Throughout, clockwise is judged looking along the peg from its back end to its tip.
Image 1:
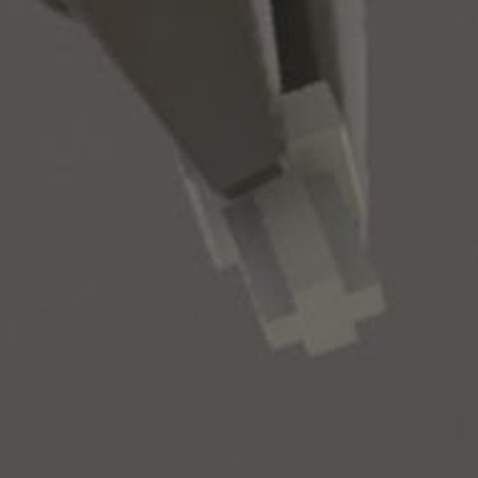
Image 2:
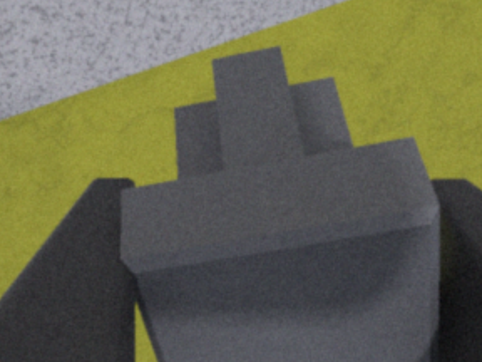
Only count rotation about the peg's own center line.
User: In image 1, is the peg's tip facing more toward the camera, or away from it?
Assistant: toward

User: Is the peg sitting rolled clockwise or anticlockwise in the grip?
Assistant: anticlockwise
